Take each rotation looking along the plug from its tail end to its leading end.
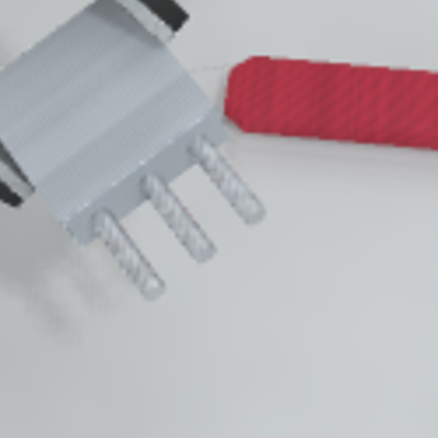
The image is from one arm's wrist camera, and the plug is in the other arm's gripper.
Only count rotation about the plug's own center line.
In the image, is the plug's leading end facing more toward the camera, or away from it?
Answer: Toward
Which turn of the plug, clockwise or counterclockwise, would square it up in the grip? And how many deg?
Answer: 14° clockwise
